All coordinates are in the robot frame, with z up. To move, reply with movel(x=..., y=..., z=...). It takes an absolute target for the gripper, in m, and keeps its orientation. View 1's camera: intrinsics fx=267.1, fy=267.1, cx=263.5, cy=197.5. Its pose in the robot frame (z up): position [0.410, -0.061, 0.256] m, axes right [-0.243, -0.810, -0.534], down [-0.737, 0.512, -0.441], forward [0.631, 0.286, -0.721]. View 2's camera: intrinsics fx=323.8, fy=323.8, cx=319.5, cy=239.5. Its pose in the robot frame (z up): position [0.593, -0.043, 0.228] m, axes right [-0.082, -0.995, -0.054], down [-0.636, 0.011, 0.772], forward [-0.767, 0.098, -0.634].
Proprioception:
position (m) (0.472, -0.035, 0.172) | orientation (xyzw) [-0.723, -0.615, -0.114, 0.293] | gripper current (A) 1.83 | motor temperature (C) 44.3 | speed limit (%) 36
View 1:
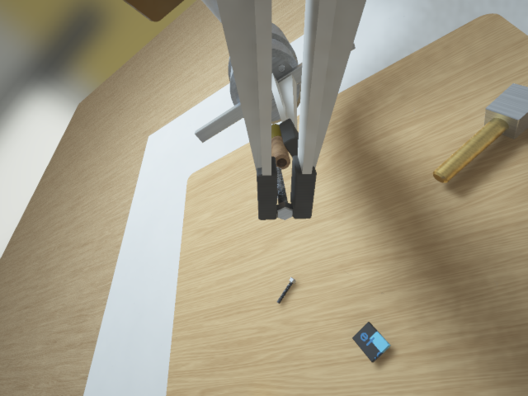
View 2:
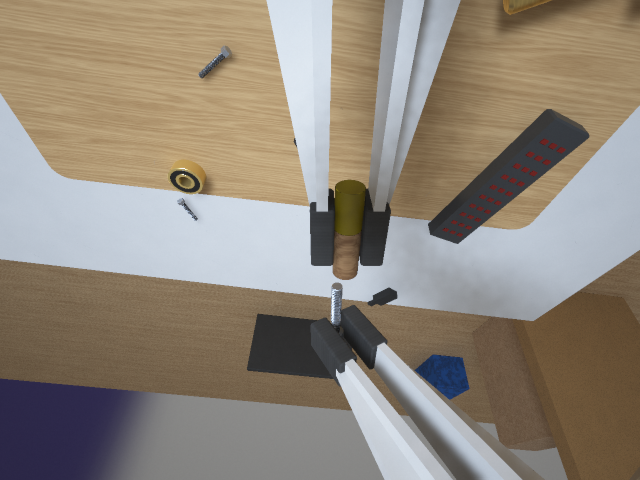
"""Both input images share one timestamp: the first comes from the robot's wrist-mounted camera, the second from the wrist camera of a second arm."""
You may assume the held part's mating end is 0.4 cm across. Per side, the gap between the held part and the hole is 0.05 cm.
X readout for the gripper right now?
0.472
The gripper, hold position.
movel(x=0.472, y=-0.035, z=0.172)
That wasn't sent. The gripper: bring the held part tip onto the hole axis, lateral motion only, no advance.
movel(x=0.472, y=-0.037, z=0.171)
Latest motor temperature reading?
44.3 C
